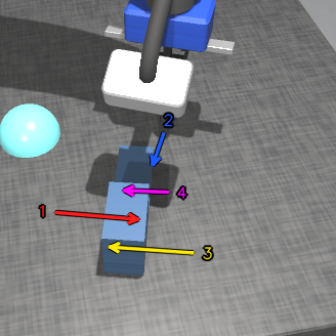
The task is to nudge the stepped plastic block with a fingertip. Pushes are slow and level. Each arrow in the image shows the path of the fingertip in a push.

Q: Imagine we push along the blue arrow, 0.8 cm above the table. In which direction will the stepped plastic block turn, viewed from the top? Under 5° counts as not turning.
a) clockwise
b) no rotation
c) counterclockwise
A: b
